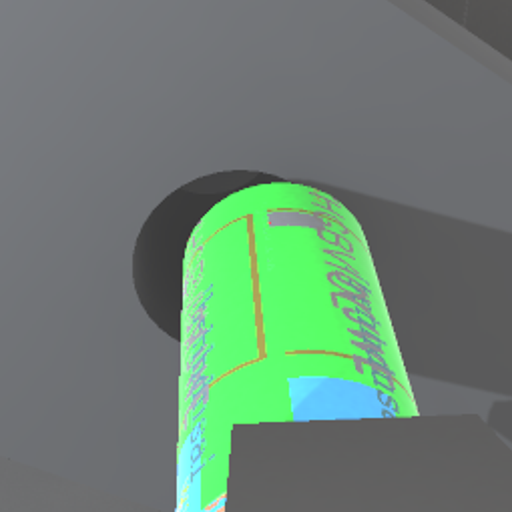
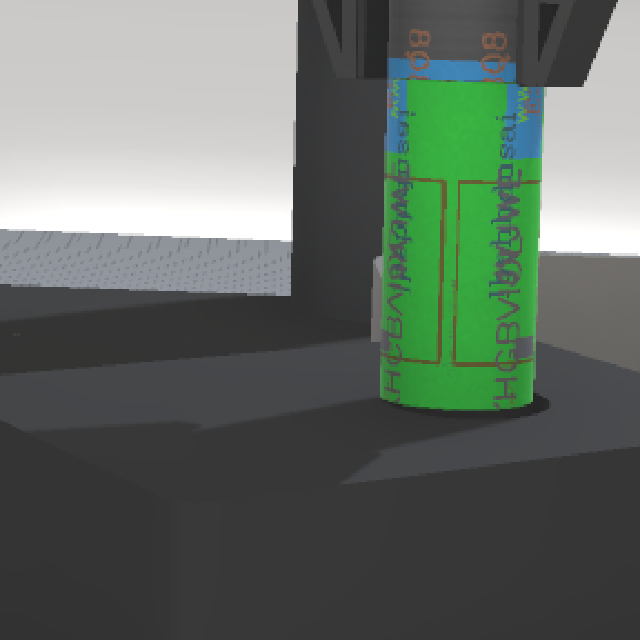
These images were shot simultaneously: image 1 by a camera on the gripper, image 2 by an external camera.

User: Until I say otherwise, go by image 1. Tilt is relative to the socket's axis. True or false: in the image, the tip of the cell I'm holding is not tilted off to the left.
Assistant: True
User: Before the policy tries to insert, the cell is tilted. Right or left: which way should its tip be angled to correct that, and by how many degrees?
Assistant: Left, 4 degrees
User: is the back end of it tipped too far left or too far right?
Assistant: left
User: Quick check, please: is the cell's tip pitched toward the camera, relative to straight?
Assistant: Yes
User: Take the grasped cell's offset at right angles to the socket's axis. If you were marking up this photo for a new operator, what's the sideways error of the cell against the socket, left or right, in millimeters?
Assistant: Right, 4.5 mm
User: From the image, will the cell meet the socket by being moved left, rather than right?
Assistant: Yes
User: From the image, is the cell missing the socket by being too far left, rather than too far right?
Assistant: No
